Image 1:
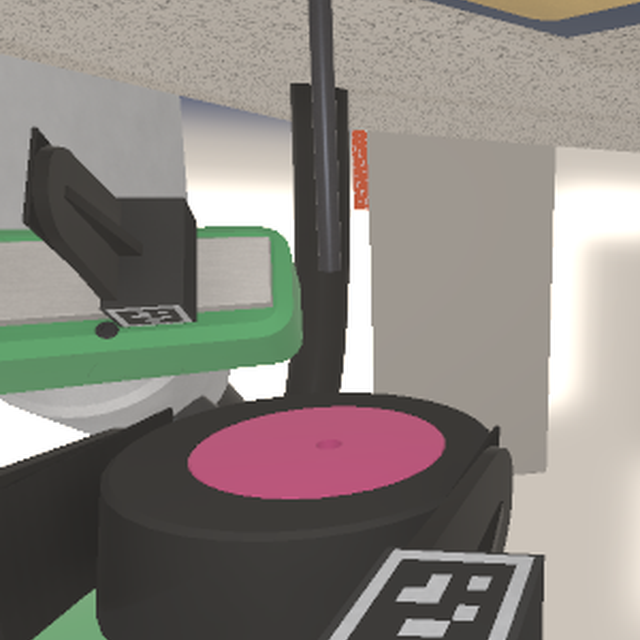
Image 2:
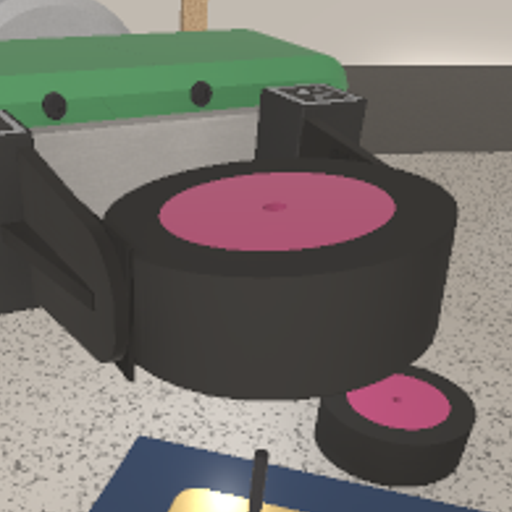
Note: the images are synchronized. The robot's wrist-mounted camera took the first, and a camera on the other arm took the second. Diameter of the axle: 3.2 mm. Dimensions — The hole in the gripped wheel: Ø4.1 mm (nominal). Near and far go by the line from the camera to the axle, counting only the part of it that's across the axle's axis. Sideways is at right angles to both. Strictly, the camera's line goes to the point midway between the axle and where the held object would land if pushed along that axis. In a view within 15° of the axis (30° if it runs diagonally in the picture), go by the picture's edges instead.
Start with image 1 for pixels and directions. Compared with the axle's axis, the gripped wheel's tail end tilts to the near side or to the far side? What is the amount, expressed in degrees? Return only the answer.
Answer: 1° to the near side
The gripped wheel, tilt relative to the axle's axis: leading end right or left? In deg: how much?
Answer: 6° right
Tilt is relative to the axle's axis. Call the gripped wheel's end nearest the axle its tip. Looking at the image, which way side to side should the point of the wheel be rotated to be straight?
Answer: Left
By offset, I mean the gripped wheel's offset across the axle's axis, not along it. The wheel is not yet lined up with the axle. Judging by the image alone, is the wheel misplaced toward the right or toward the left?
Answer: Toward the left
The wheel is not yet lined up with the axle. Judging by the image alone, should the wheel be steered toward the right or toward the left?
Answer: Toward the right
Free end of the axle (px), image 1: (330, 269)
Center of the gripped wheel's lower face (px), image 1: (329, 444)
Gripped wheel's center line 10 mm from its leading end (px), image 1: (324, 498)
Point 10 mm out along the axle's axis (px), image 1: (332, 328)
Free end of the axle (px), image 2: (262, 453)
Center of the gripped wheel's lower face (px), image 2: (273, 320)
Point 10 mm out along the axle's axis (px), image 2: (267, 413)
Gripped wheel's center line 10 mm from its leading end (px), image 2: (274, 265)
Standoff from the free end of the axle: 31 mm
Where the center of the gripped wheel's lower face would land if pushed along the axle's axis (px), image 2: (256, 455)
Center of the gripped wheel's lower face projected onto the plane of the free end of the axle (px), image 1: (322, 269)
